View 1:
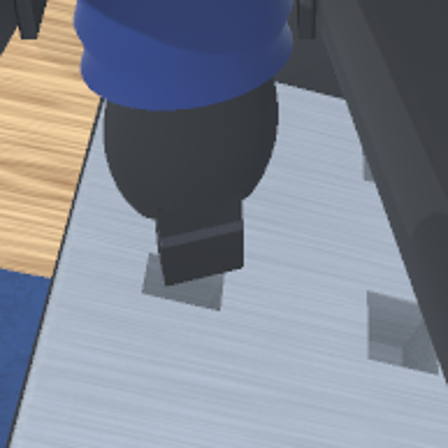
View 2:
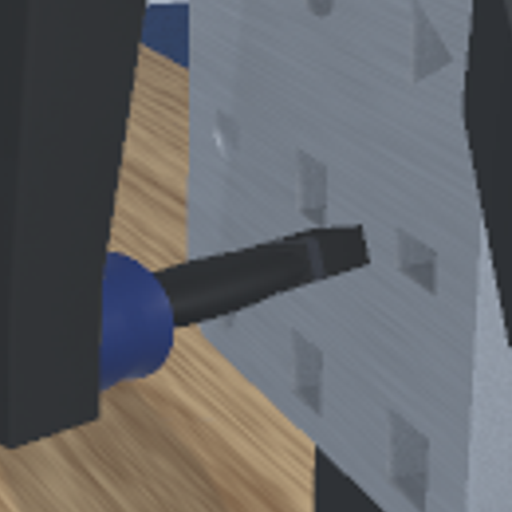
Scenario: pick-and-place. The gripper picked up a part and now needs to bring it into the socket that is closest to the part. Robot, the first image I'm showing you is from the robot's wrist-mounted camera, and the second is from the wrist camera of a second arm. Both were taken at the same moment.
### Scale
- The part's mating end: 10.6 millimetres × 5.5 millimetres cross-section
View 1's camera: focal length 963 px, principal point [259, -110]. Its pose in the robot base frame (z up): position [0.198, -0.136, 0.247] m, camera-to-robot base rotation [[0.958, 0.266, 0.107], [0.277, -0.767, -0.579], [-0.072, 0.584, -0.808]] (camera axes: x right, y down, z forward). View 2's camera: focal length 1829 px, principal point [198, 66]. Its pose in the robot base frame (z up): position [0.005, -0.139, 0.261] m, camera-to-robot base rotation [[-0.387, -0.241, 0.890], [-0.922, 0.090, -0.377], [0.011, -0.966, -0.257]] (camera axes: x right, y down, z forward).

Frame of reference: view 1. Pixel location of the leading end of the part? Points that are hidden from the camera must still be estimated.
[200, 260]
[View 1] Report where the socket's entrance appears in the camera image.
[184, 281]
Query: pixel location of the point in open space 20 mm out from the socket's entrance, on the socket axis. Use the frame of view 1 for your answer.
[219, 200]
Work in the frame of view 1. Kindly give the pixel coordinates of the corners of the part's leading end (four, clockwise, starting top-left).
[160, 252], [232, 235], [241, 268], [167, 286]
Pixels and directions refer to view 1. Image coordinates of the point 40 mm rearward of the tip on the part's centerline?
[187, 42]
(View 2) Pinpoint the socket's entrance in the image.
[414, 259]
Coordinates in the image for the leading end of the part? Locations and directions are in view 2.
[342, 245]
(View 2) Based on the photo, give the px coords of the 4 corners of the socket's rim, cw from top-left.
[395, 225], [436, 251], [434, 295], [394, 267]
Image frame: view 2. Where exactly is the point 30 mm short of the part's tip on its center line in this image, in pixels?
[171, 298]
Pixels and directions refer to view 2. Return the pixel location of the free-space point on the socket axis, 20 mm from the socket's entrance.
[287, 278]
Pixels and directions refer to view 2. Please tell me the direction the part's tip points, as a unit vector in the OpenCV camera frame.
[0.78, -0.17, 0.61]
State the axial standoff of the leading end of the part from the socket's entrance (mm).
12 mm
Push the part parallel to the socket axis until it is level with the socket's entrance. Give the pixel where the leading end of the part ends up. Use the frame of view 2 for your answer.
[415, 235]
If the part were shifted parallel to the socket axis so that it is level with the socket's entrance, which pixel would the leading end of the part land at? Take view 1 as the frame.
[180, 305]
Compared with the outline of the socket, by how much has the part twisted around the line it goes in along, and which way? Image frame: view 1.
Anticlockwise, 19°.
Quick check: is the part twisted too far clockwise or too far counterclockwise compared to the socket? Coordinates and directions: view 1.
counterclockwise
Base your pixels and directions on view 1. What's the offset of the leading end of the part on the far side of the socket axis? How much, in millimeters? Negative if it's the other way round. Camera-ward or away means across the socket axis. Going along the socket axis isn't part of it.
-4
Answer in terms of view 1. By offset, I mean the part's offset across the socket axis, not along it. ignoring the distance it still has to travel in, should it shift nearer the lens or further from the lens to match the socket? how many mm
further from the lens, 4 mm
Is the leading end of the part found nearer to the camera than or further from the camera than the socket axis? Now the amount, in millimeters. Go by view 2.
Nearer, 1 mm
